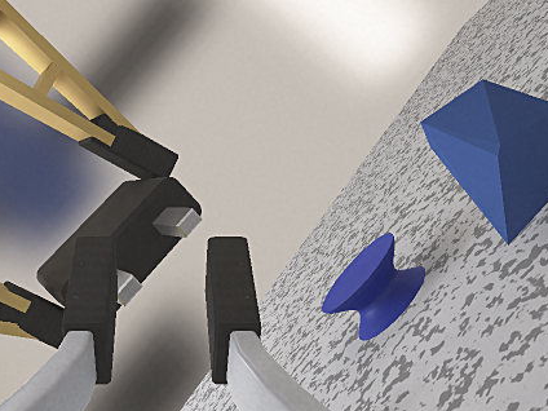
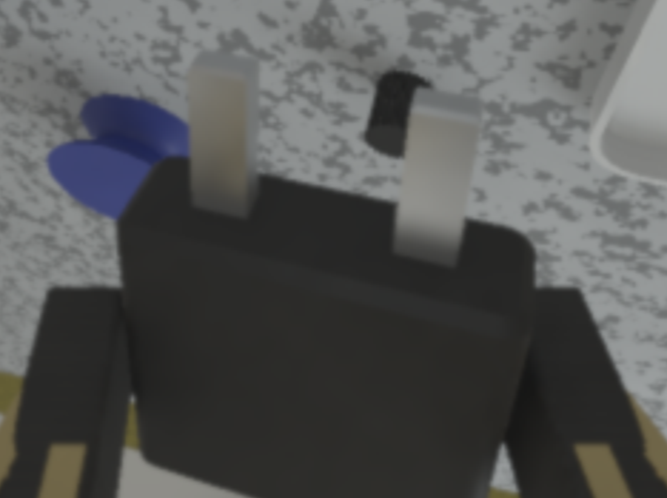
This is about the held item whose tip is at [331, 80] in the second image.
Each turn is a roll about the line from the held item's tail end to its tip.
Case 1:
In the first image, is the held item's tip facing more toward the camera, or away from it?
toward
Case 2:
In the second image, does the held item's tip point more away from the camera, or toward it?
toward
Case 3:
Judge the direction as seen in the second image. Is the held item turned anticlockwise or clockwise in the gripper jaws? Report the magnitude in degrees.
18° clockwise
